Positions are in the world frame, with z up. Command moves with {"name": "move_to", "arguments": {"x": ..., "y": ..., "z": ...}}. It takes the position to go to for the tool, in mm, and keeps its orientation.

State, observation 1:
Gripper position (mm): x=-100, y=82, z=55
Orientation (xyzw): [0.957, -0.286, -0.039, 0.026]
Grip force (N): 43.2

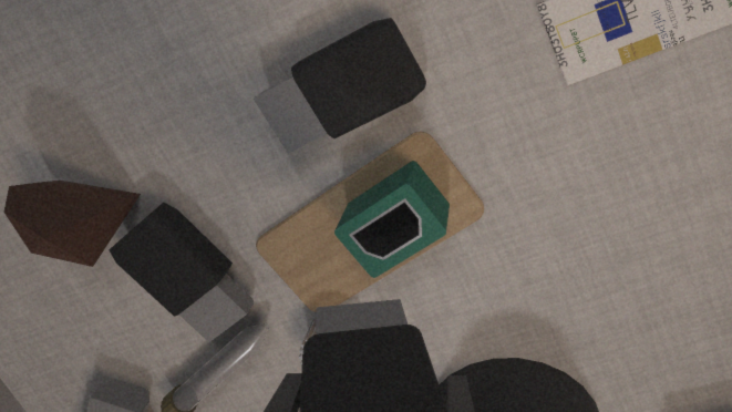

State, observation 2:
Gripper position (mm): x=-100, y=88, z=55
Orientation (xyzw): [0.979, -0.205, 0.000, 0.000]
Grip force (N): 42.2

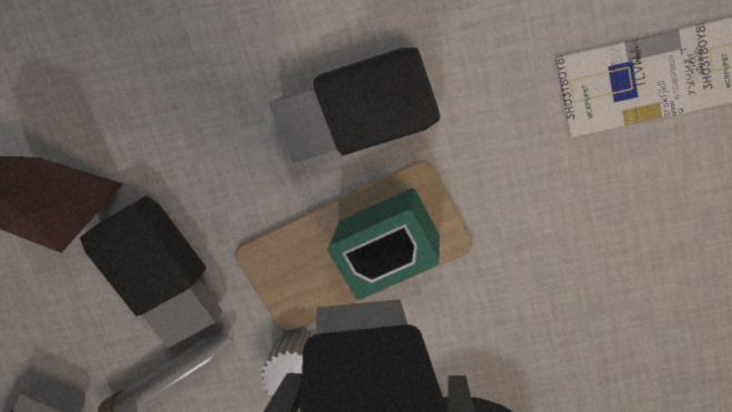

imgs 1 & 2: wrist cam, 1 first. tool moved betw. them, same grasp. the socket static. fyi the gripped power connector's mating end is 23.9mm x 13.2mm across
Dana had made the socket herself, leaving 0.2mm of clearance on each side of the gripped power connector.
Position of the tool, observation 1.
x=-100, y=82, z=55
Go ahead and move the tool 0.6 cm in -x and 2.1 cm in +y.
{"name": "move_to", "arguments": {"x": -106, "y": 109, "z": 55}}
